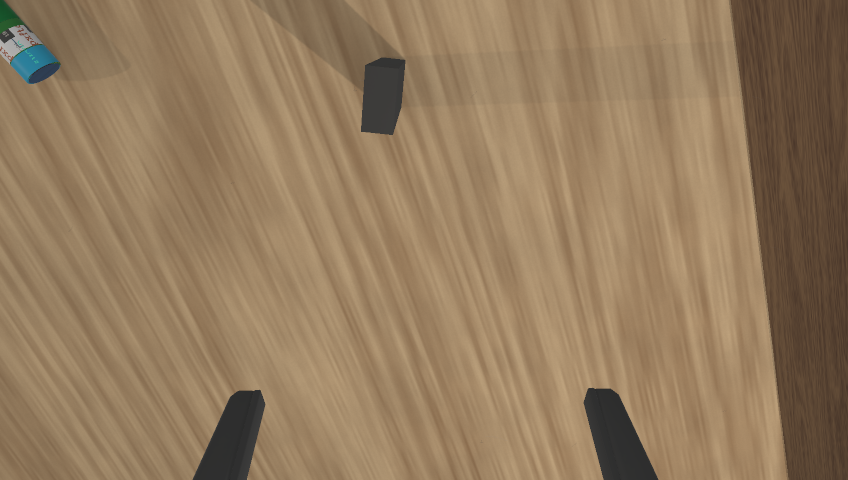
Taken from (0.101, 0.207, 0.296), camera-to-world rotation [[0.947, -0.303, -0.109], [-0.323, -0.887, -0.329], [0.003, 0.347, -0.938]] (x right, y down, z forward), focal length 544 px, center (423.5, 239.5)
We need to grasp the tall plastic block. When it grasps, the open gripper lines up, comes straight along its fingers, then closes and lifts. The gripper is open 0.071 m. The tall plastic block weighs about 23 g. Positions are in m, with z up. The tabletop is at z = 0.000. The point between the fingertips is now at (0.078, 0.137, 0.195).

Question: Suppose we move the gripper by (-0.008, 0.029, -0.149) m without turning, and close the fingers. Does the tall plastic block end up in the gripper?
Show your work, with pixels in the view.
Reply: Open fingertips: (310, 152) and (463, 151)
Their height above the table: 0.046 m
Way in: clear.
Between the pads: nothing. They close 0.013 m to the side of it.
Answer: No

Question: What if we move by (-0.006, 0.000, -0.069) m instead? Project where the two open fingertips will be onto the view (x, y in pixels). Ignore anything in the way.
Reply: (302, 276) and (510, 274)

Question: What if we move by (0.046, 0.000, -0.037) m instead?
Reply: (453, 267) and (710, 266)

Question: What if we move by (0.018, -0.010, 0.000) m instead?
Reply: (354, 408) and (673, 406)

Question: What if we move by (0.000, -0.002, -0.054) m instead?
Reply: (312, 295) and (538, 294)
